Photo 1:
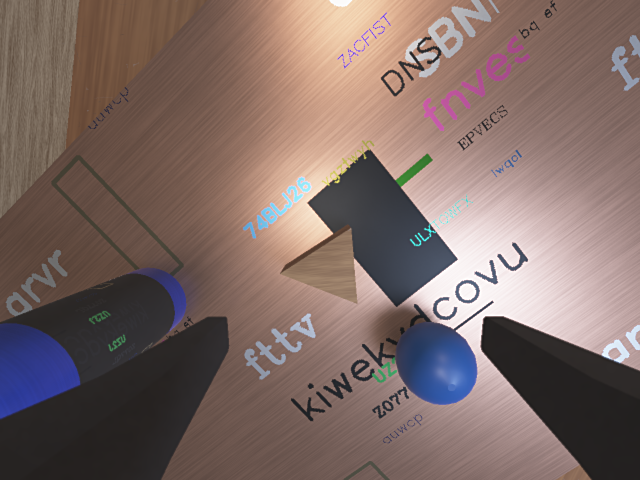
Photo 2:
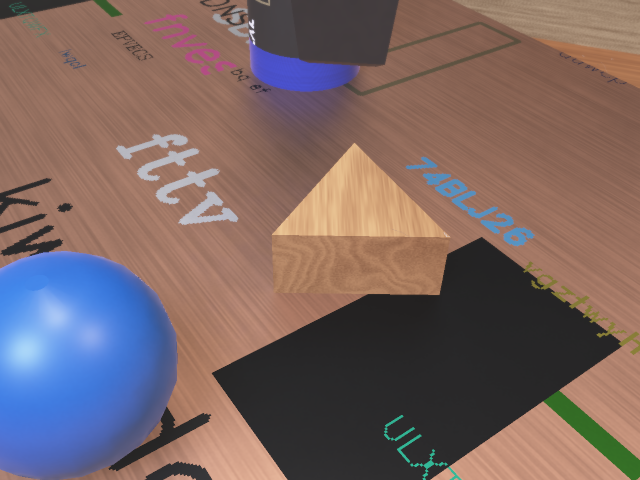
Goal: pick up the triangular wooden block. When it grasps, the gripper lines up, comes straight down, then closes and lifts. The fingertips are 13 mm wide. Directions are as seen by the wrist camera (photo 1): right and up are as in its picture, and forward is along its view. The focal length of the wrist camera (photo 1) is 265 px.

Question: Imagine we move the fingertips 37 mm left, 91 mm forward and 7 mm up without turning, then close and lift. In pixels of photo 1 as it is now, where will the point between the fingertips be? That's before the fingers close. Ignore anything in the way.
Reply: [283, 277]

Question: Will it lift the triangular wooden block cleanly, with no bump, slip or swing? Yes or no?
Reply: No

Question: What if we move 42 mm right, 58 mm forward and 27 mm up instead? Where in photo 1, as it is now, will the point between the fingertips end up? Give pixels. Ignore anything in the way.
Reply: [414, 249]
